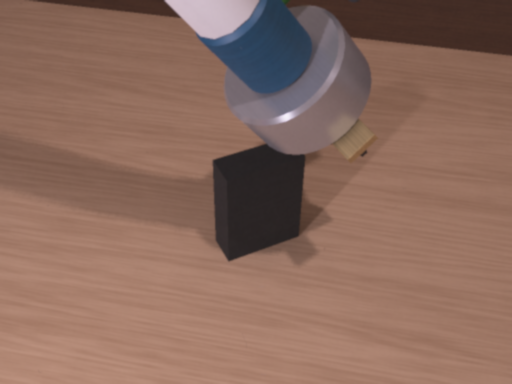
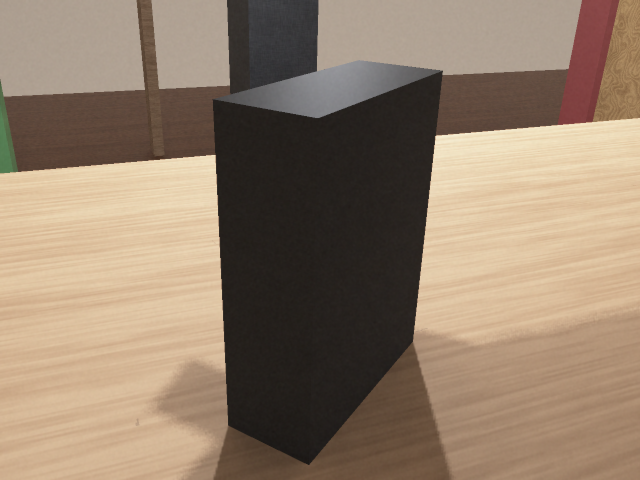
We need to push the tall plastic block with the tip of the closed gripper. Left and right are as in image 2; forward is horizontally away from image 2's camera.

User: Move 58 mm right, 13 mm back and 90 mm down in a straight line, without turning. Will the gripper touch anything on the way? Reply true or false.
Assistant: true
